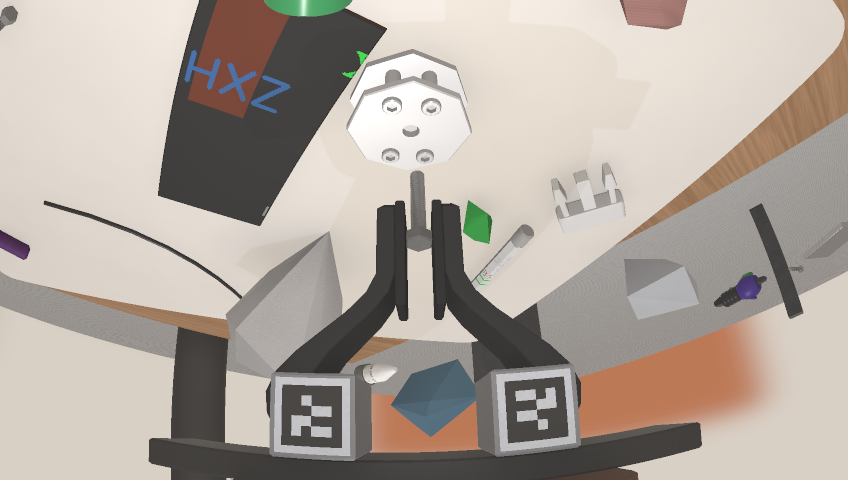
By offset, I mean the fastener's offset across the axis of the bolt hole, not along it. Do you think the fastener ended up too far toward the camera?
Yes
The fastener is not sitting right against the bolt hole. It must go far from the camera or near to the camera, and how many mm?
Far from the camera, by 5.1 mm.
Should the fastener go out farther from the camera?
Yes
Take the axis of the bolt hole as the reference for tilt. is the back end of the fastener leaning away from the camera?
no
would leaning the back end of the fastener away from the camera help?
yes
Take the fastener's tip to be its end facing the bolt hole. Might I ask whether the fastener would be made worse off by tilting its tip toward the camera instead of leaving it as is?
No
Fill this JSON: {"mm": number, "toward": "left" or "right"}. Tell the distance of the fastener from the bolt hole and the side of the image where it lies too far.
{"mm": 1.6, "toward": "right"}
